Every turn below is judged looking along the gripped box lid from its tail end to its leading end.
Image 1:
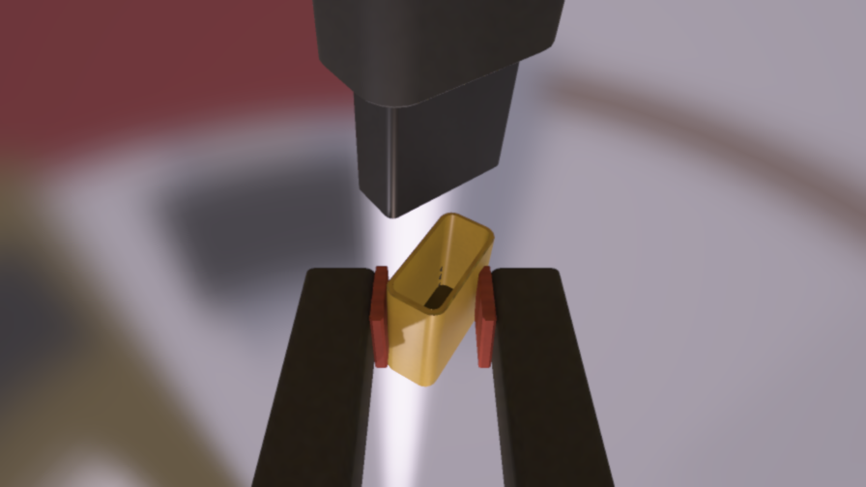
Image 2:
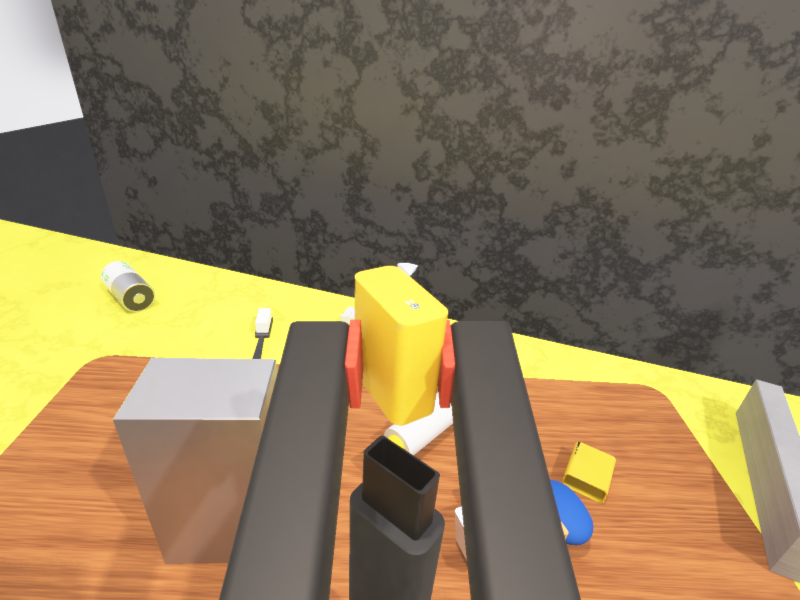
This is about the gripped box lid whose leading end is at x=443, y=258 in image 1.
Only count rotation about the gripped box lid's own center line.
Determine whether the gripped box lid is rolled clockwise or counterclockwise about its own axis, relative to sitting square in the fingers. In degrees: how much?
Counterclockwise, 30°

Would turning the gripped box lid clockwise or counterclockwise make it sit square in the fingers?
Clockwise
